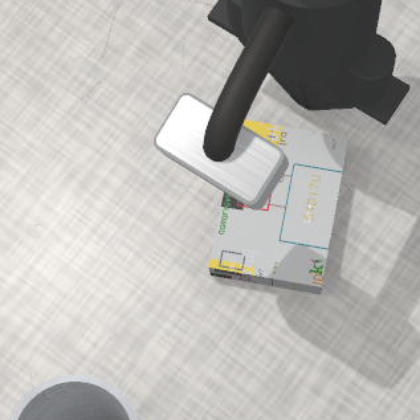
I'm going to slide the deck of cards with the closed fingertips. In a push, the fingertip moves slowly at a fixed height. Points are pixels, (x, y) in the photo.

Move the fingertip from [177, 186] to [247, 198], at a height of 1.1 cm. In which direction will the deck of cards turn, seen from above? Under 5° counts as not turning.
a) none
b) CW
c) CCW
a
